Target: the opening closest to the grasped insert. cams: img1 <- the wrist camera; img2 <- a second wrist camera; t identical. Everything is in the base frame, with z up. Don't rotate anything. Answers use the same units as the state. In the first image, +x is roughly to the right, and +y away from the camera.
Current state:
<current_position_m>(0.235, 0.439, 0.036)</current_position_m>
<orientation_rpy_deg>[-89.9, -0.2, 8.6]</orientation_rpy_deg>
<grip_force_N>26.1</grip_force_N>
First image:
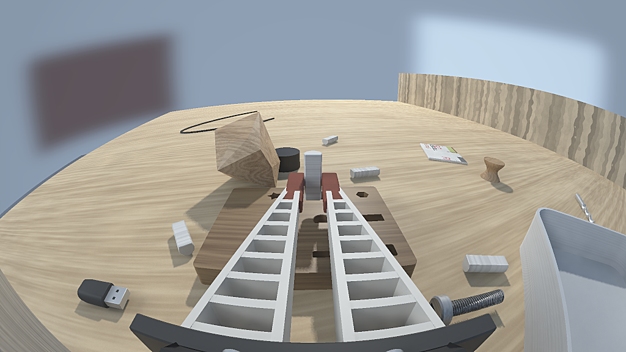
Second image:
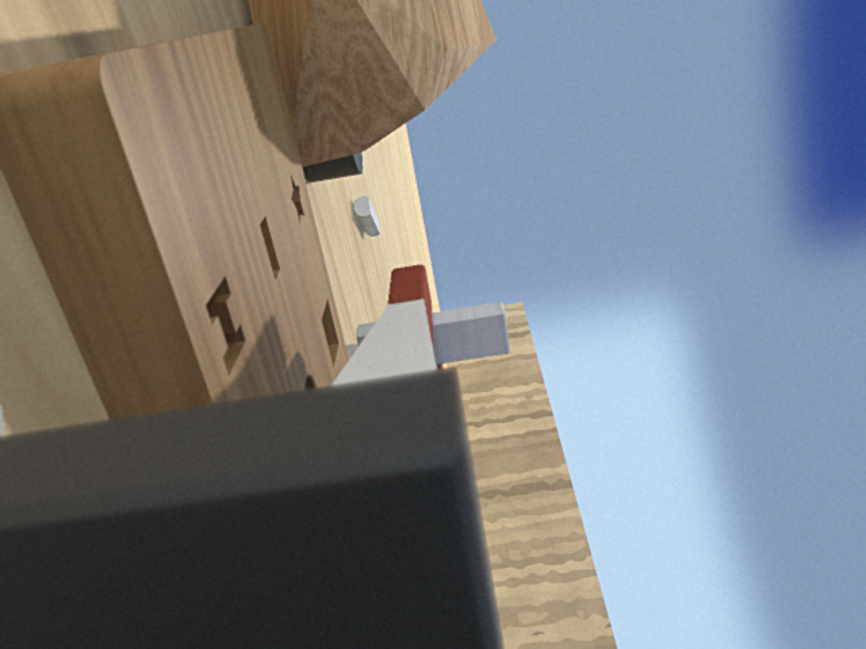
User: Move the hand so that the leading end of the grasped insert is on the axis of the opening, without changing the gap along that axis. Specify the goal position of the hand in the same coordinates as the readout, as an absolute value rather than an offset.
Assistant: (0.242, 0.431, 0.036)
